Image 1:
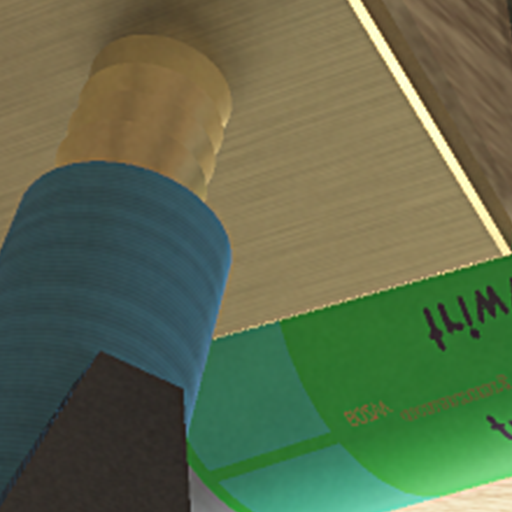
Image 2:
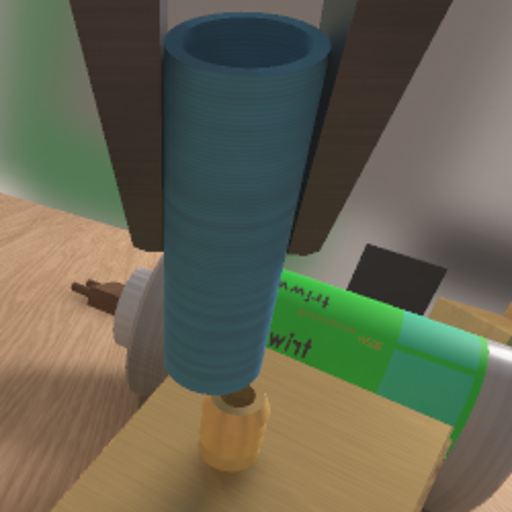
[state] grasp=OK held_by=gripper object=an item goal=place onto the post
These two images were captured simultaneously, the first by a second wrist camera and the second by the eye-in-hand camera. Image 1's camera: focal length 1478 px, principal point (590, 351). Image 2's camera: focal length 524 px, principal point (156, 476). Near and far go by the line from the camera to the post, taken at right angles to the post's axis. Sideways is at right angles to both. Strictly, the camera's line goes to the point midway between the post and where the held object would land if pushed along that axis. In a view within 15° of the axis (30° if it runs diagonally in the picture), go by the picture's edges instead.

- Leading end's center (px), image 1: (126, 239)
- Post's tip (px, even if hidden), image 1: (121, 207)
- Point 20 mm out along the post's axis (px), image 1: (71, 354)
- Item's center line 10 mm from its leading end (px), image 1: (100, 316)
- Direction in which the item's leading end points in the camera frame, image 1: [0.01, -0.73, 0.68]
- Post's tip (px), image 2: (238, 394)
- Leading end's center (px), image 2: (212, 359)
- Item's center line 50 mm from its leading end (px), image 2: (245, 52)
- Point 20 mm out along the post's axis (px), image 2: (251, 320)
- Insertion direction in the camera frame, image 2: [0.01, 0.55, 0.84]
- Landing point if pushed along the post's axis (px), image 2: (208, 393)
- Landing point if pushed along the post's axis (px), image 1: (149, 170)
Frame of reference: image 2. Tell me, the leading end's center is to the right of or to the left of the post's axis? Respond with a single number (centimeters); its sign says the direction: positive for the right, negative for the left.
-0.6
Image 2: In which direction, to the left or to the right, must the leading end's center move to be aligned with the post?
Right
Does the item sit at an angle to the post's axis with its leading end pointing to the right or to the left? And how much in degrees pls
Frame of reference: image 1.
0°
